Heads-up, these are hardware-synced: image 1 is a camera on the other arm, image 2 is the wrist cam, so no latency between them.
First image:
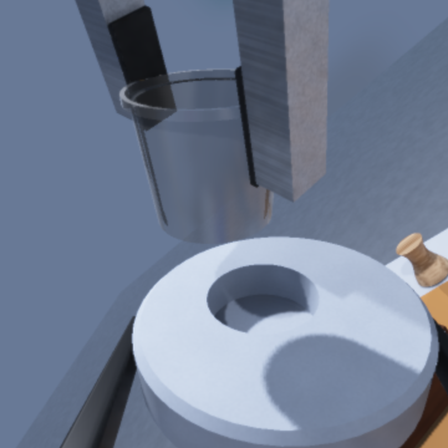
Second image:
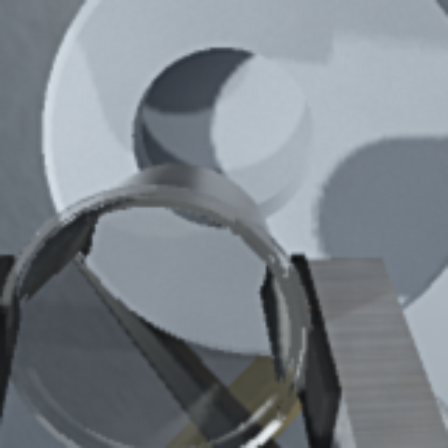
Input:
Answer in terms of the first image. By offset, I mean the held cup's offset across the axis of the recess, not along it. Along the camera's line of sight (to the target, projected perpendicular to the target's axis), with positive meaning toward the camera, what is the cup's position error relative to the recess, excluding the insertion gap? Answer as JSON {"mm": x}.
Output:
{"mm": 4.8}
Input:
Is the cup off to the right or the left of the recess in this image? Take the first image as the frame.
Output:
The left
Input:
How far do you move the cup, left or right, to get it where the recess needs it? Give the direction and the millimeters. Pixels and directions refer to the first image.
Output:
11.8 mm right
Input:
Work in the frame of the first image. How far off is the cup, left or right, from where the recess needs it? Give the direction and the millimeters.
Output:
11.8 mm left
